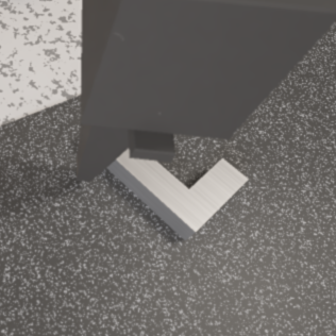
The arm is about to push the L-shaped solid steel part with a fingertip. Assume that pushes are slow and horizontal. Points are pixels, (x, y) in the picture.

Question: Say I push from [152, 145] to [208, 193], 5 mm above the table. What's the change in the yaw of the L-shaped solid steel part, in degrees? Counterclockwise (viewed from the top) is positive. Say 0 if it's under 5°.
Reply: -12
